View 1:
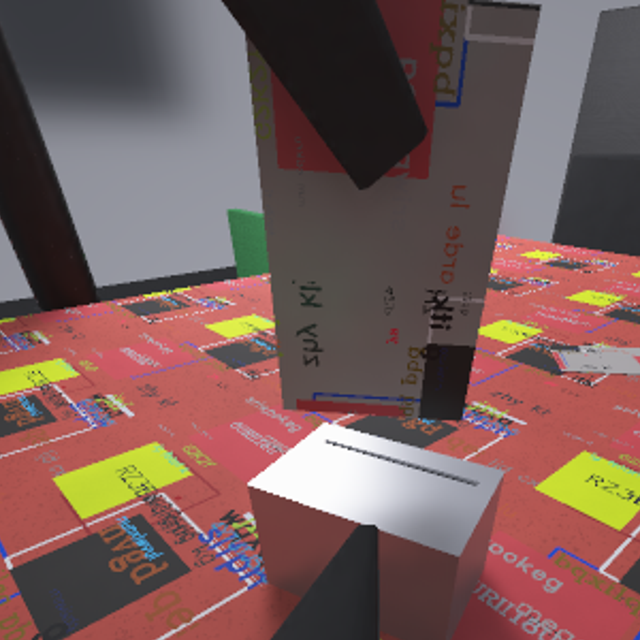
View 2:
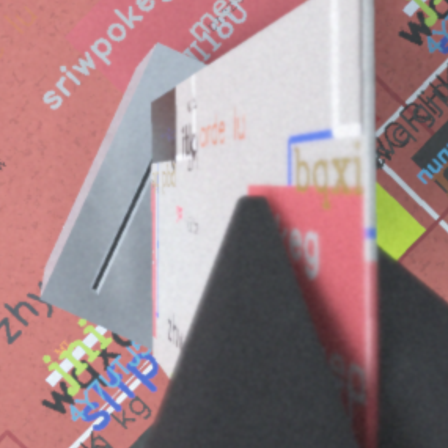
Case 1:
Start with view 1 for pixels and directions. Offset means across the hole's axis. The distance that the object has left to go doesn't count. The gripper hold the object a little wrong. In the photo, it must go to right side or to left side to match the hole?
Right side
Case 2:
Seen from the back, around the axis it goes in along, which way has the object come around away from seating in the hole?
Counterclockwise
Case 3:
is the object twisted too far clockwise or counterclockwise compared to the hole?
counterclockwise
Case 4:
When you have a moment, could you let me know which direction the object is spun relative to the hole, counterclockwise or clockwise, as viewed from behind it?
Counterclockwise
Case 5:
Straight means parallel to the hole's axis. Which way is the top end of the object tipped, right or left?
It's tipped right.
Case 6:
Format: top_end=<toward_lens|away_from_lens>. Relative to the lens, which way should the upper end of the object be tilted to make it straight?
top_end=away_from_lens
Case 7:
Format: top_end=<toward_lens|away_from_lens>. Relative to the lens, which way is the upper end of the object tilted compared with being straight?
top_end=toward_lens
